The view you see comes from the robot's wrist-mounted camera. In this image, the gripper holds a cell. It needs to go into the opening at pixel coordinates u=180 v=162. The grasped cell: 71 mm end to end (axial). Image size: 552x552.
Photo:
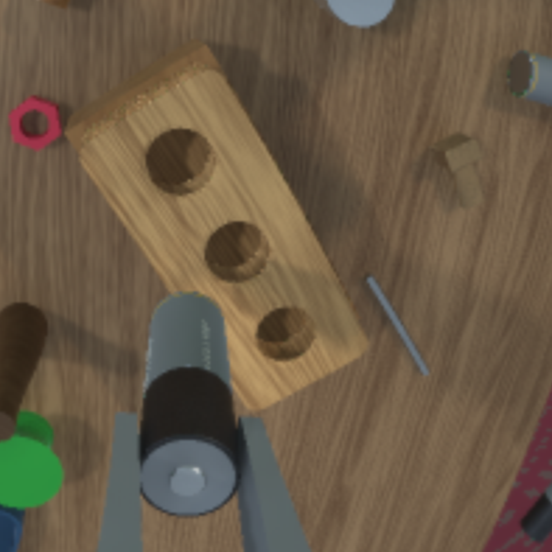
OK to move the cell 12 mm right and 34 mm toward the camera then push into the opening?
Not yet. Swing the cell's rear end 5° right and 2° away from the camera, pivoting on its leading end. Then make that move, and slide it straight in.
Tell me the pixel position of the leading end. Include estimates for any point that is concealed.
[187, 324]
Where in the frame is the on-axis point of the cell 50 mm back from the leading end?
[188, 422]
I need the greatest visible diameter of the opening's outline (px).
70 px
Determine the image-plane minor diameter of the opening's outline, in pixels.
67 px
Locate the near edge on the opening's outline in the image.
[171, 130]
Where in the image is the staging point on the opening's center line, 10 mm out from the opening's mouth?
[183, 170]
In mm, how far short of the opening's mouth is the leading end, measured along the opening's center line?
Hard to tell from nearly end-on: probably 30 to 54 mm. A look from the side would settle it.
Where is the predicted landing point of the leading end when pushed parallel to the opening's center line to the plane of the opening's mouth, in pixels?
[174, 265]
